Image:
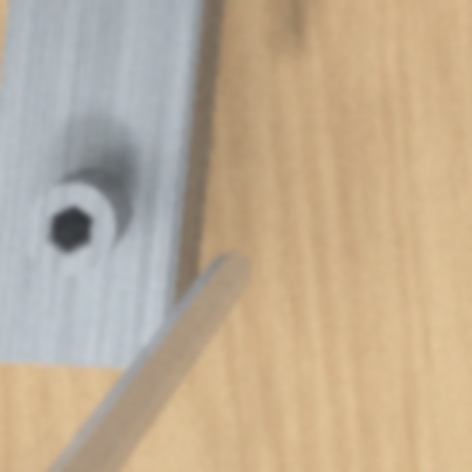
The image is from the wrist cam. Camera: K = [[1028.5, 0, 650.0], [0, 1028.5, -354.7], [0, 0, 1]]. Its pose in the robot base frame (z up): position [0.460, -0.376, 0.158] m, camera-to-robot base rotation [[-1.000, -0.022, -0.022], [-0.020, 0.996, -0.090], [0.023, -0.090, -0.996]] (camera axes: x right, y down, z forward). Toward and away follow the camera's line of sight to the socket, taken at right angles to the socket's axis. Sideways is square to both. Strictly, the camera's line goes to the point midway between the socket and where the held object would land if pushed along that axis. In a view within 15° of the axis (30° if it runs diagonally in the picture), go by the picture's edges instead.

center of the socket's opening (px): (69, 229)
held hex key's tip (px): (232, 269)
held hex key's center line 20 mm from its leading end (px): (164, 361)
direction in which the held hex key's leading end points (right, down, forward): [-0.02, 0.09, 1.00]
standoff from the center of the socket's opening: 1.7 mm
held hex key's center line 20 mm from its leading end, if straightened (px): (164, 361)
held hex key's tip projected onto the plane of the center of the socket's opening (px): (237, 263)

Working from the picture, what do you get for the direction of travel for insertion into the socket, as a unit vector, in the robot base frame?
[0.00, 0.00, -1.00]

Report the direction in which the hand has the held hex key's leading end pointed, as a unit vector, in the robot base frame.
[0.00, 0.00, -1.00]

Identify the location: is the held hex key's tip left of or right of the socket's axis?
right

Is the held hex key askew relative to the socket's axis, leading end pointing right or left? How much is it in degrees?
0°

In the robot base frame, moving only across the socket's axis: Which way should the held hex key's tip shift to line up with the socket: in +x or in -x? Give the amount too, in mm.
22.3 mm +x
